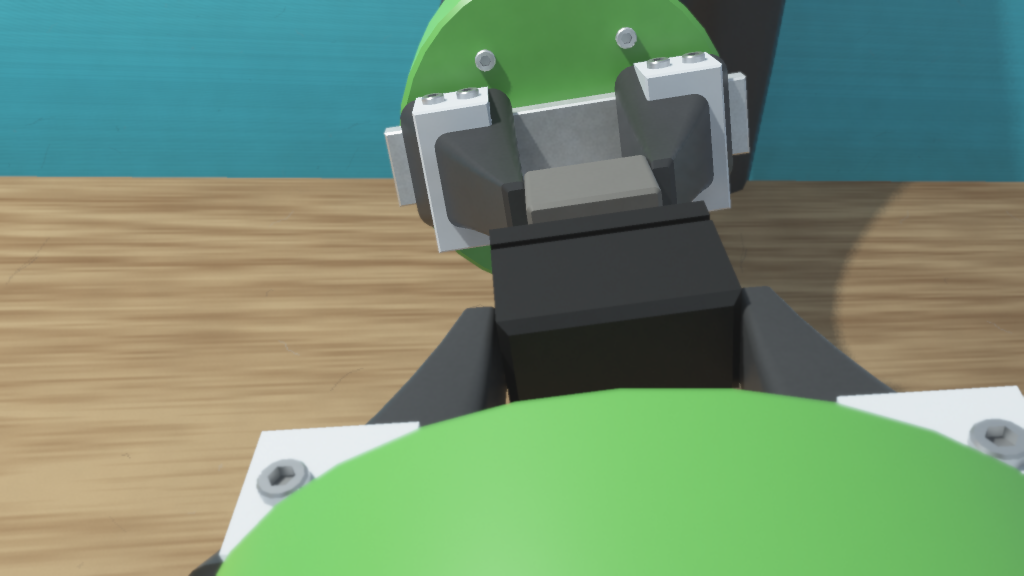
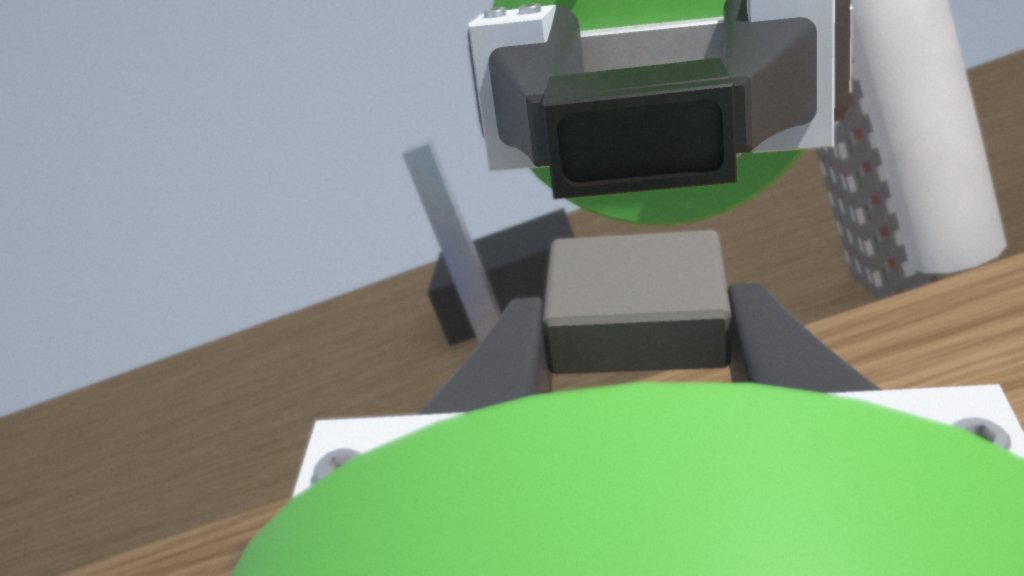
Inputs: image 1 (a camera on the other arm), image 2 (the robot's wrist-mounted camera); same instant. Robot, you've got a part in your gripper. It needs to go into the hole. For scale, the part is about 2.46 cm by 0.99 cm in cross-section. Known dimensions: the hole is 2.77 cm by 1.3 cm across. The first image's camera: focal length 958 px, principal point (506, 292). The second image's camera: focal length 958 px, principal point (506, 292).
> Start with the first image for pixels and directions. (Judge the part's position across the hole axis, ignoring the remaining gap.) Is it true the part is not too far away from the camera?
No
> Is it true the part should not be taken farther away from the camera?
Yes
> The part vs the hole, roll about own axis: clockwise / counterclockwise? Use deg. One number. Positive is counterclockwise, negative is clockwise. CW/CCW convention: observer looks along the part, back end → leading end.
-1
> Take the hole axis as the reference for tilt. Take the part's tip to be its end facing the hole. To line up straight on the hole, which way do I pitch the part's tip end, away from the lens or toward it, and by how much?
Away from the lens, 11°
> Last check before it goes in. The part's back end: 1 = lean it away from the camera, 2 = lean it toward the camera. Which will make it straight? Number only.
2
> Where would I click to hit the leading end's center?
(596, 223)
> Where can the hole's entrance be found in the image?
(599, 261)
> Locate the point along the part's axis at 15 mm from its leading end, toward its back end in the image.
(589, 195)
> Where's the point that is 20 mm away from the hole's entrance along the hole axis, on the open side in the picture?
(583, 194)
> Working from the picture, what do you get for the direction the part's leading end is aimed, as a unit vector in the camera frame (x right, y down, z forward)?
[0.01, 0.43, -0.90]
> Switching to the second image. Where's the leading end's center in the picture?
(635, 259)
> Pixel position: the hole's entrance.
(640, 144)
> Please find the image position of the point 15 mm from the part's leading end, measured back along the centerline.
(636, 320)
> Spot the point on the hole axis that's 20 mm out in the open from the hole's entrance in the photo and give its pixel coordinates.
(643, 179)
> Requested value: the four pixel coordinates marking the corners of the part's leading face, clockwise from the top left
(556, 241), (712, 231), (713, 278), (561, 286)
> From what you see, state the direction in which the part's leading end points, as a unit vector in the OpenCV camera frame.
[0.10, -0.58, 0.81]
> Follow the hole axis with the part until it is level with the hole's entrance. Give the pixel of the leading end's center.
(631, 201)
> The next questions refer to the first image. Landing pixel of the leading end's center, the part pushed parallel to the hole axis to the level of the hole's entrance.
(618, 311)
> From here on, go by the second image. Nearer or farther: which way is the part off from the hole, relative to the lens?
Farther
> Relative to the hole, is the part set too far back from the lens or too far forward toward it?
Too far back from the lens, 10.2 mm.
